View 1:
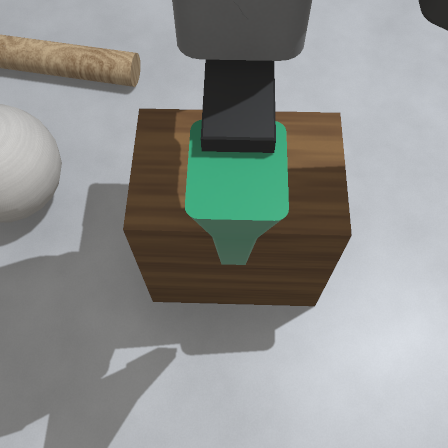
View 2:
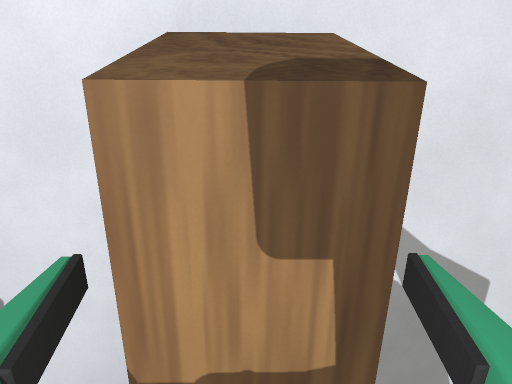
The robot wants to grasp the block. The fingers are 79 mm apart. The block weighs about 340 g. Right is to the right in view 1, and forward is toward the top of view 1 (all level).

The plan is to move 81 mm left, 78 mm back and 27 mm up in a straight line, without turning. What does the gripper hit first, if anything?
The block
